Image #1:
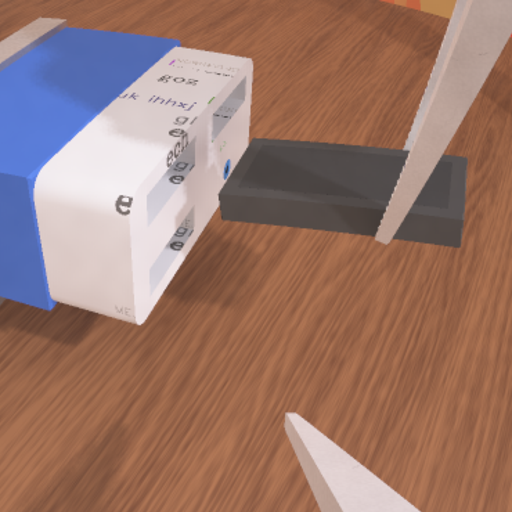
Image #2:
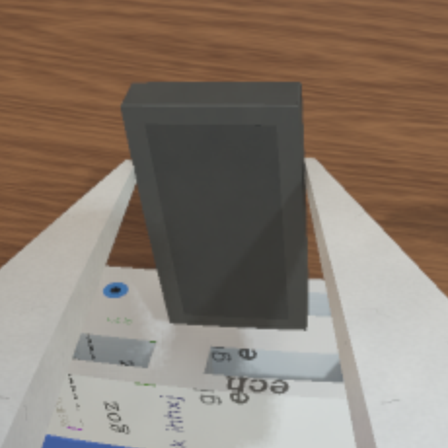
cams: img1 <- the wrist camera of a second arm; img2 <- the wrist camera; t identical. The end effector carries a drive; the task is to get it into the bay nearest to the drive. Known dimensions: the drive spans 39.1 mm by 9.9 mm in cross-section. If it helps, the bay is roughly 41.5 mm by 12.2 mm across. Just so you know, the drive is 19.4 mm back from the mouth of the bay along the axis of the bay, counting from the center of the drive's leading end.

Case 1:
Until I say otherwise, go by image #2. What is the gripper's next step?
Swing the drive's rear end 3° right and 9° to the far side, pivoting on its tip. Move the drive 9.8 mm right and 1.4 mm to the near side. Then slide it straight in.
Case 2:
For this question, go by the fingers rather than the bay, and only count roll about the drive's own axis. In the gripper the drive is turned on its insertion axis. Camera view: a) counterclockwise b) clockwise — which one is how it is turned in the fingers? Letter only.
b
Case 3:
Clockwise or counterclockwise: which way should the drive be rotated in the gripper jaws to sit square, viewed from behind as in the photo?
Counterclockwise
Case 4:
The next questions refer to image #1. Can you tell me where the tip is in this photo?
(237,176)
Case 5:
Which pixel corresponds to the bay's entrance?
(172,179)
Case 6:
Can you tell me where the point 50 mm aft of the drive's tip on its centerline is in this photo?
(387,190)
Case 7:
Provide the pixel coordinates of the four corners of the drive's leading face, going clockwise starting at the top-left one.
(252,137), (255,161), (221,220), (217,193)
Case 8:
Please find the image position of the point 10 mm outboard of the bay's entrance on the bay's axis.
(200,185)
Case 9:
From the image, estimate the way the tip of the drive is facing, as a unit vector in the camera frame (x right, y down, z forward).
[-0.91, -0.16, 0.37]
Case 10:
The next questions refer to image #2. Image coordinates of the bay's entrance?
(275,364)
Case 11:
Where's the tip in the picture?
(239,315)
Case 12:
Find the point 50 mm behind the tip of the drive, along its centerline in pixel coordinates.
(222,181)
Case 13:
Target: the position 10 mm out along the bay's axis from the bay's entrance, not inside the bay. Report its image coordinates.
(274,341)
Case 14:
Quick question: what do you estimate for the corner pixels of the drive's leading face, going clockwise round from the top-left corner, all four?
(176,298), (309,304), (306,331), (169,324)
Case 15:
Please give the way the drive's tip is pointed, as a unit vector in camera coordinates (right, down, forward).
[0.07, 0.83, 0.56]
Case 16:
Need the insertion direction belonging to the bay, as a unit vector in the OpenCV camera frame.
[0.03, 0.91, 0.42]
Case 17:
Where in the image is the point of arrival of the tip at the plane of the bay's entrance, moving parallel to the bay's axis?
(242,362)
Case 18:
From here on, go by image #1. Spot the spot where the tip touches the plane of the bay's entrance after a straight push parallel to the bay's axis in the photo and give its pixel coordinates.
(183,164)
